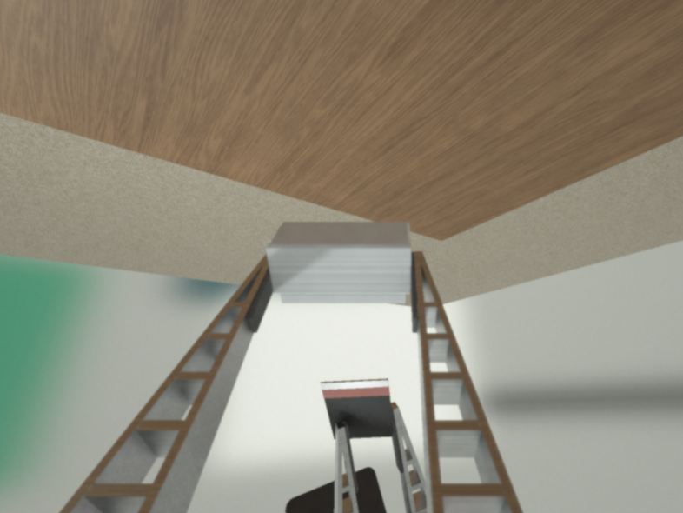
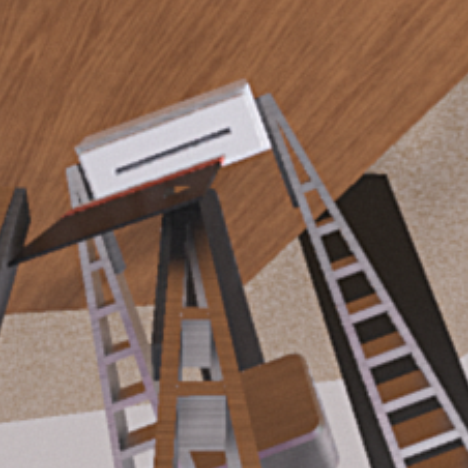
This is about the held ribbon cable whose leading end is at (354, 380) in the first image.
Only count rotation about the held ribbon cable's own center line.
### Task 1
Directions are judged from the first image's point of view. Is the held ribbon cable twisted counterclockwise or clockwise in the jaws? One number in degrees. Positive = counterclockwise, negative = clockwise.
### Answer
-20.4
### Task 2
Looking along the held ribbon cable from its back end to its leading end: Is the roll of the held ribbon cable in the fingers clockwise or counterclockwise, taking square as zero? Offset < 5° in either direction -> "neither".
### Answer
Counterclockwise
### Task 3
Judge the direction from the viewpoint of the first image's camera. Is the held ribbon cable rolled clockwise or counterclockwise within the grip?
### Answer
Clockwise
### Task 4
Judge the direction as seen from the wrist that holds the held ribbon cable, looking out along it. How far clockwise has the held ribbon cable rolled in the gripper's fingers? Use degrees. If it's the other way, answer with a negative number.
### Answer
-20.4
